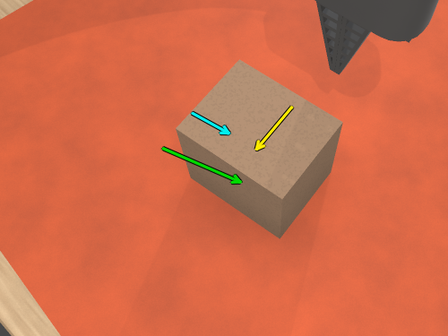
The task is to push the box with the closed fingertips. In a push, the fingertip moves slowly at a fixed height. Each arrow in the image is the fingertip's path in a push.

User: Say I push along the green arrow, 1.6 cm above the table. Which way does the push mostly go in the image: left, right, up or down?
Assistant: right

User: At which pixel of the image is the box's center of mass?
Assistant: [260, 152]

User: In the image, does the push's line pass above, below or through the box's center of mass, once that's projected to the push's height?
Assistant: Below it

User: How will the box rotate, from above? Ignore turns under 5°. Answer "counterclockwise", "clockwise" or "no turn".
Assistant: counterclockwise
